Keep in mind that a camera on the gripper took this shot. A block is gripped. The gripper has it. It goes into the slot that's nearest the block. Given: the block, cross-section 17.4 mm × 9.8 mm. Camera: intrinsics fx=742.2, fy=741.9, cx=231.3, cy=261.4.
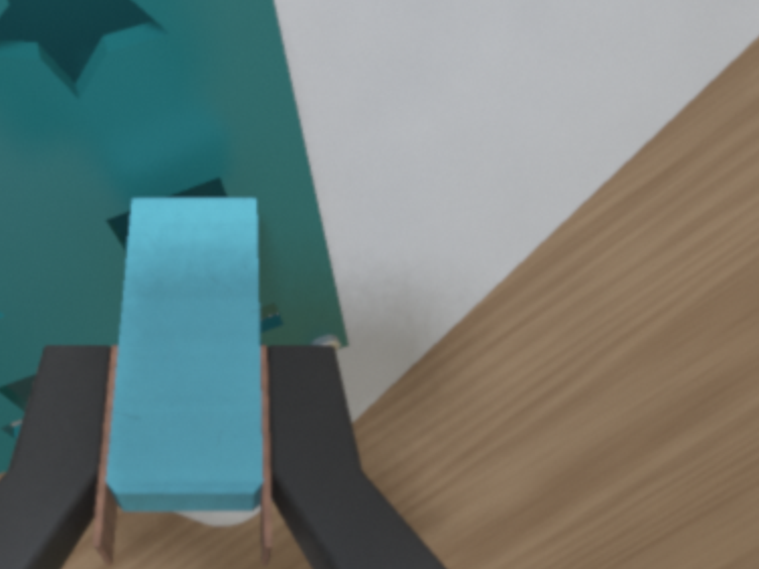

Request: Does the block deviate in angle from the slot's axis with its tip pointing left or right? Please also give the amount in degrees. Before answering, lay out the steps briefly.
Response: Tip at (195, 214)
30 mm back along its center line: (189, 408)
If it were straight, that would be at (255, 394)
The difference has a component of 67.0 px left
At about 8.1 px/mm, that's 67.0 / 8.1 = 8.3 mm
Its rear end leans asin(8.3 / 30) = 16° that way, so its tip points right
So: 16 deg right
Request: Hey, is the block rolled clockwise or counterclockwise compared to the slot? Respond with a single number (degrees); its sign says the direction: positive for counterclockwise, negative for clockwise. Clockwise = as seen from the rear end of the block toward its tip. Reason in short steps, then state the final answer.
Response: Across its tip, its midline runs from (143, 214) to (248, 214)
Matched to the slot, that would run from (145, 221) to (247, 207)
So it's rolled about 13° clockwise
So: -13
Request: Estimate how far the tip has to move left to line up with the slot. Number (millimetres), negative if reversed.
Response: +3.5
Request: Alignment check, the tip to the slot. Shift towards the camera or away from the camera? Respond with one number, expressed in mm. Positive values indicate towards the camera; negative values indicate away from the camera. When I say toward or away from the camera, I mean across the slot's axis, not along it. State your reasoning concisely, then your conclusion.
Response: Tip at (195, 214), slot at (172, 218)
Gap along the axis ≈ 3.6 mm
Pushed straight in, it lands at (190, 196)
Its miss has a component of 15.9 px towards the camera
Scale that way ≈ 4.25 px/mm
Offset = 15.9 / 4.25 = 3.7 mm
So: -3.7
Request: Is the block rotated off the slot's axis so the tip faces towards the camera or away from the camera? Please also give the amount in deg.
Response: 1 deg towards
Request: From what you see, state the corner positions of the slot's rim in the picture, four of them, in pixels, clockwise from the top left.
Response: (105, 220), (219, 176), (235, 217), (129, 257)
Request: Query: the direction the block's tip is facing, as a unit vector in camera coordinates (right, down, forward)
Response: [0.00, -0.84, 0.55]
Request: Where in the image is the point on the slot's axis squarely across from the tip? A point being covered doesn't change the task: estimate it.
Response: (178, 236)
